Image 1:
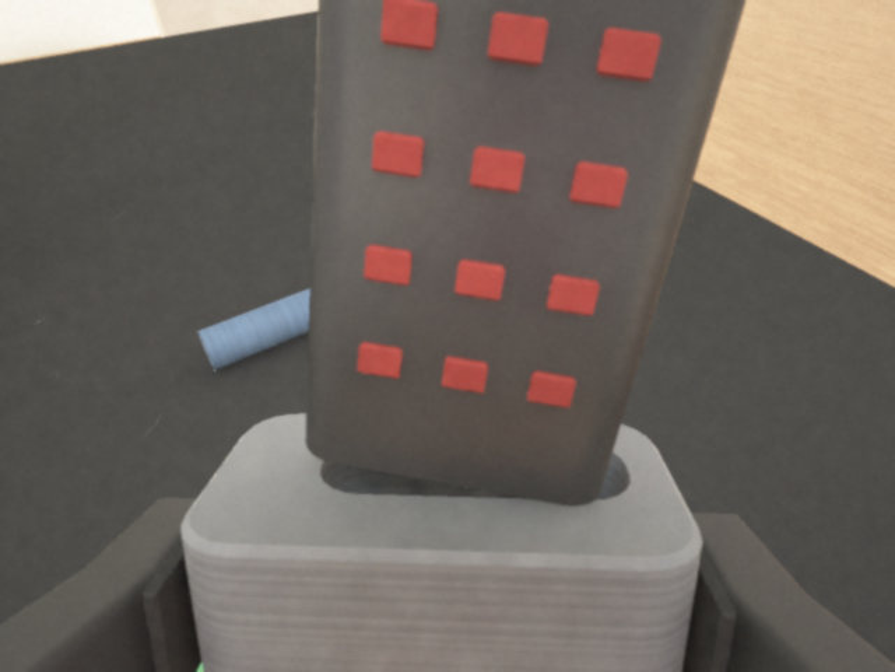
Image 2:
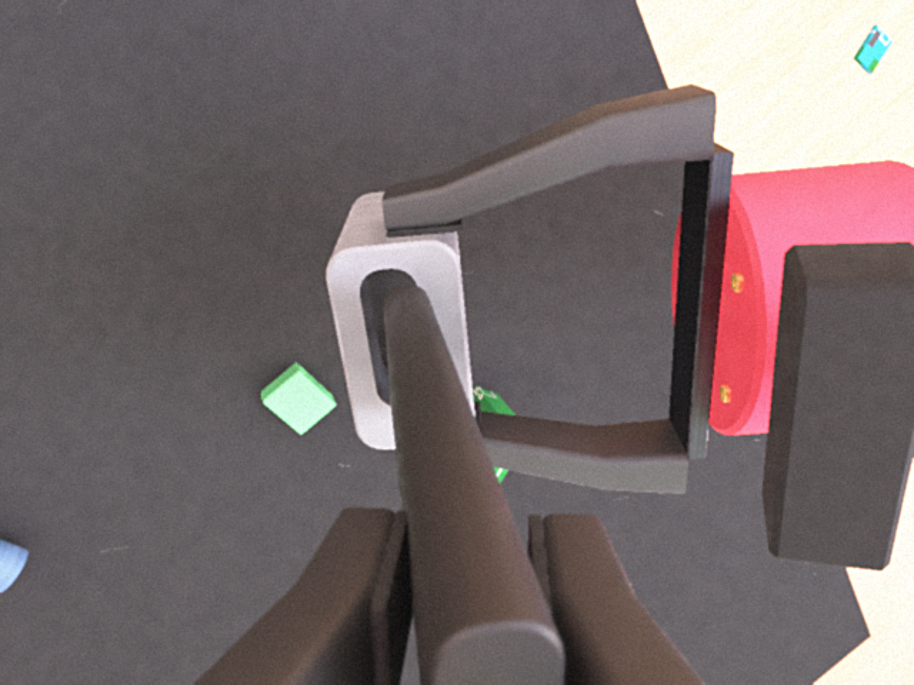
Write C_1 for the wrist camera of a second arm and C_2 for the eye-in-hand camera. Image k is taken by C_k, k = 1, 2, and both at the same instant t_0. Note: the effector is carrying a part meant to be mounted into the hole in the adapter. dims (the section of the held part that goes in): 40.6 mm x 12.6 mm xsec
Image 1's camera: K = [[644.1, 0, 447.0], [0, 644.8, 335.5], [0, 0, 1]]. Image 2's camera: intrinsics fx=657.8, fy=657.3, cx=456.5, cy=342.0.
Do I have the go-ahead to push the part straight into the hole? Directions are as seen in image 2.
No. Tilt the part's tail end 5° left and 9° farther from the camera, pivoting on its leading end. Turn it 4° counterclockwise, as seen from its tail end. Move the part 4.0 mm left and 2.1 mm closer to the camera. Then push it straight in.
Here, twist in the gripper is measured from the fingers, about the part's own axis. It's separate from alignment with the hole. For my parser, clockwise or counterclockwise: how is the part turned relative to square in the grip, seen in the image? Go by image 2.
counterclockwise
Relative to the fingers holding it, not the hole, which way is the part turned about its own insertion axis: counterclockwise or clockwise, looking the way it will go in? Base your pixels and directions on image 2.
Counterclockwise
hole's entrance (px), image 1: (473, 465)
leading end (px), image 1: (452, 457)
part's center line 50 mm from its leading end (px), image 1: (514, 69)
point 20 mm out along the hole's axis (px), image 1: (476, 335)
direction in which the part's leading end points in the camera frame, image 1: [-0.12, 0.89, 0.45]
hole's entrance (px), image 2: (396, 341)
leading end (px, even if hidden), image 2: (409, 355)
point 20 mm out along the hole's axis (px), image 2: (392, 376)
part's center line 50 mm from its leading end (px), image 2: (426, 435)
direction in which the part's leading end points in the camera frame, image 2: [-0.14, -0.32, 0.94]
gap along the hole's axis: 3.3 mm
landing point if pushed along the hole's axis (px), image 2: (409, 349)
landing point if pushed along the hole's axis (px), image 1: (452, 478)
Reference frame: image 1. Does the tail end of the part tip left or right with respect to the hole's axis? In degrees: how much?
right, 7°
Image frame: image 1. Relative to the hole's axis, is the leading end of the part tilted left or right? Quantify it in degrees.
left, 7°
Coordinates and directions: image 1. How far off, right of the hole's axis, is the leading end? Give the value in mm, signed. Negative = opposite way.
-3.0
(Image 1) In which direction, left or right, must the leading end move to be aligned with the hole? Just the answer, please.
right
